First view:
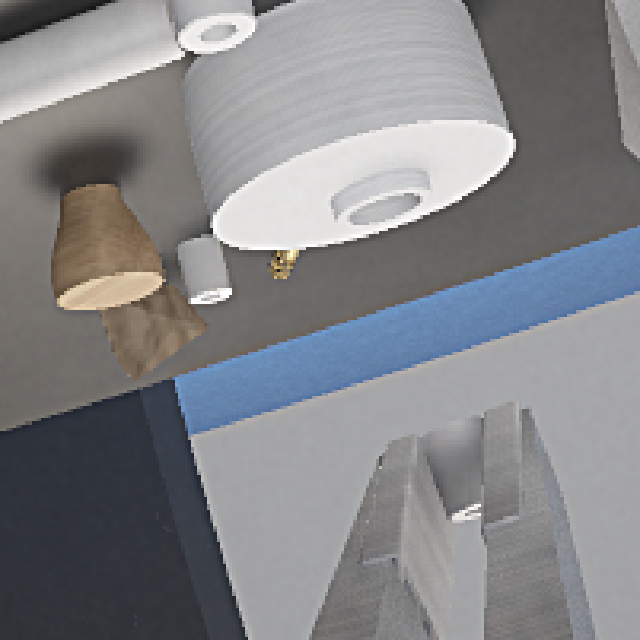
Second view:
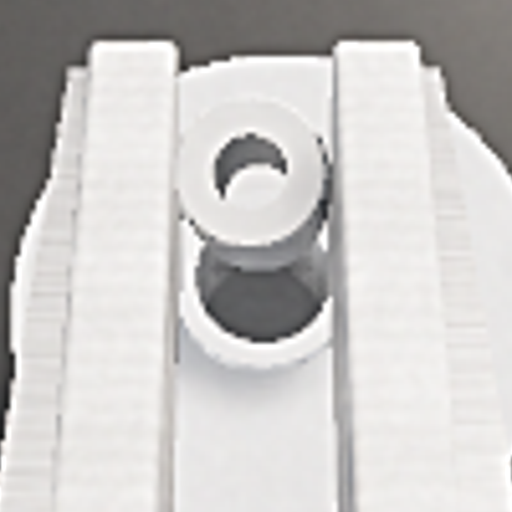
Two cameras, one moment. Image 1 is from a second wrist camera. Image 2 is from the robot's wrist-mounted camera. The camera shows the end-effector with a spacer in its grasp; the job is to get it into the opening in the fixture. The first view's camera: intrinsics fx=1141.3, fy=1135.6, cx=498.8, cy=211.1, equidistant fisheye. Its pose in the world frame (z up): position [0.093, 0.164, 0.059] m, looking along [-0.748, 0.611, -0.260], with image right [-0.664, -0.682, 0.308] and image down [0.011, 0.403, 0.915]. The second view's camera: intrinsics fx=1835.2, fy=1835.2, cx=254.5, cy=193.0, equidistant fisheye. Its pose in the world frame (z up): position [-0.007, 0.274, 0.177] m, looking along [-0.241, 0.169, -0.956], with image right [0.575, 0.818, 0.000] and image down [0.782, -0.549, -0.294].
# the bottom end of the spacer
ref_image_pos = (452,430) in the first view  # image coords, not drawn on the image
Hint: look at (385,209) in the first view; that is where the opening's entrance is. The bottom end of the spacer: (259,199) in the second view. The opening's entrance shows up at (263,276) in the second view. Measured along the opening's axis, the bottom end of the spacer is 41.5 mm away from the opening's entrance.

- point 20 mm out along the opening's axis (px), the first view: (417,314)
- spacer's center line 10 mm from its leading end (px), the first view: (471,485)
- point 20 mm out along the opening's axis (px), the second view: (264,220)
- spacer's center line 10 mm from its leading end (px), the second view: (253,180)
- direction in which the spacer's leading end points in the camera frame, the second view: [0.05, 0.14, 0.99]
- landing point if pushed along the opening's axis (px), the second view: (258,320)
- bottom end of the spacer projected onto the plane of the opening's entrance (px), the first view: (381,202)
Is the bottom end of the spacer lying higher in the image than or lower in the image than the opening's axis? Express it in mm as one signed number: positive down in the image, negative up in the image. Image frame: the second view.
4.5
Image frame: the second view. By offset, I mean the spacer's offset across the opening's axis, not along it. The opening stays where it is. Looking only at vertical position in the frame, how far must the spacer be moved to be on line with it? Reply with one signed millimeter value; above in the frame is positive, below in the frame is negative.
+4.5 mm
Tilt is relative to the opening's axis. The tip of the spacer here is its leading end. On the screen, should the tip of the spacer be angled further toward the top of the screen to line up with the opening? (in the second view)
No
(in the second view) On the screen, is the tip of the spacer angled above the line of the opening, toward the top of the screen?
Yes
